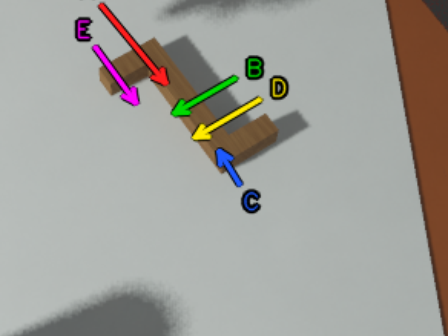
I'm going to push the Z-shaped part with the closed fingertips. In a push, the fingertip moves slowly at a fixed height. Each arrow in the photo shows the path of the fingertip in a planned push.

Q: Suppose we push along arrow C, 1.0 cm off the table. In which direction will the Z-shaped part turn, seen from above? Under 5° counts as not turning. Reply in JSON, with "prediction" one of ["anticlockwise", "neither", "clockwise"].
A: {"prediction": "neither"}

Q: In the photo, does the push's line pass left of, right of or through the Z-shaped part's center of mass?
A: Through it

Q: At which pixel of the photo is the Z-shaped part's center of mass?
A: (187, 104)

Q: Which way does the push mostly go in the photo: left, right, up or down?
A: up

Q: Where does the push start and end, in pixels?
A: From (239, 184) to (219, 151)
